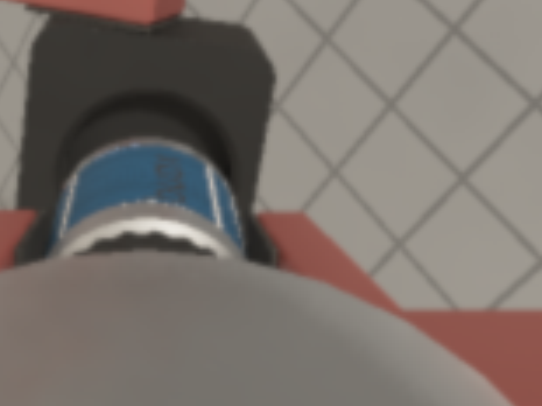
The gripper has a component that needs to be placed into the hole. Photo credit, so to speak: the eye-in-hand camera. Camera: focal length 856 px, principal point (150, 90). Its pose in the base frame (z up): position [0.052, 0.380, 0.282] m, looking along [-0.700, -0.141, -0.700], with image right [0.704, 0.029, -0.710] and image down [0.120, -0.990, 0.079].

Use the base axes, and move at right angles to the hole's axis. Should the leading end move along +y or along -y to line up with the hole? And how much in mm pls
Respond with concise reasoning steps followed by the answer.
Move right ≈ 0.1 mm, along [0.70, 0.02, -0.71]
Move to the far side ≈ -0.4 mm, along [-0.07, -0.99, -0.10]
y: 0.1 × 0.02 + -0.4 × -0.99 = 0.4 mm
Final answer: 0.4 mm +y
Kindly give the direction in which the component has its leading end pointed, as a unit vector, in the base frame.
[-0.71, 0.12, -0.70]
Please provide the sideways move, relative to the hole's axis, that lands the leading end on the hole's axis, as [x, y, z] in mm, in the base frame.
[0.1, 0.4, 0.0]
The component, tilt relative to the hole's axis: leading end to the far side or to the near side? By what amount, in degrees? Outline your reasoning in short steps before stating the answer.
Leading end at (146, 219)
10 mm back along its center line: (146, 239)
If it were straight, that would be at (146, 239)
The difference has a component of 0.0 px to the near side
At about 4.65 px/mm, that's 0.0 / 4.65 = 0.0 mm
Its rear end leans asin(0.0 / 10) = 0° that way
Final answer: 0°
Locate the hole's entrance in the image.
(147, 178)
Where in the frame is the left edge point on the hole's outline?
(63, 177)
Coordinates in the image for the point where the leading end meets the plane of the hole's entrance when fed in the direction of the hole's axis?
(146, 179)
